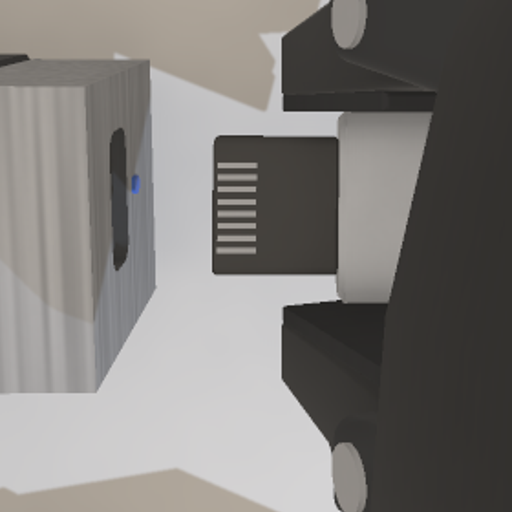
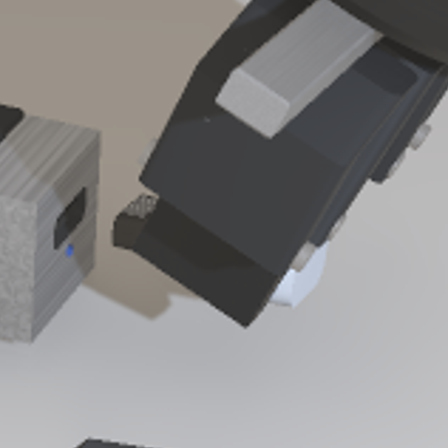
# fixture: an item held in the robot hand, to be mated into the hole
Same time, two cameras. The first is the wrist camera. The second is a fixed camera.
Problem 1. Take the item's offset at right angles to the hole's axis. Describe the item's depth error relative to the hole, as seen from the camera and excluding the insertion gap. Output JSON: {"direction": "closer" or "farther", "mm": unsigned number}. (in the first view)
{"direction": "closer", "mm": 2.0}
